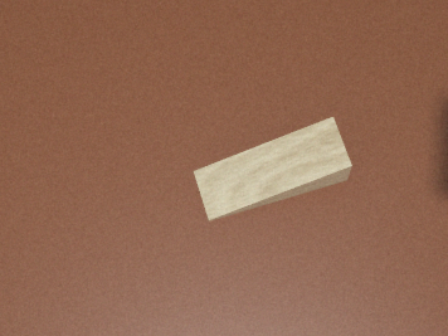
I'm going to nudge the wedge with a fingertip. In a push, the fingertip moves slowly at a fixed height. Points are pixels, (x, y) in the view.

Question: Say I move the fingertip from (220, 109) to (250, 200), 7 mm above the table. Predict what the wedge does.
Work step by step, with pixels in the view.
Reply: In the view, it goes mostly down.
The center of mass is at (289, 166).
The push's line passes left of the center of mass.
Pushing down, left of the center of mass, turns it counterclockwise.
Answer: It slides, and turns counterclockwise by about 45° (seen from above).
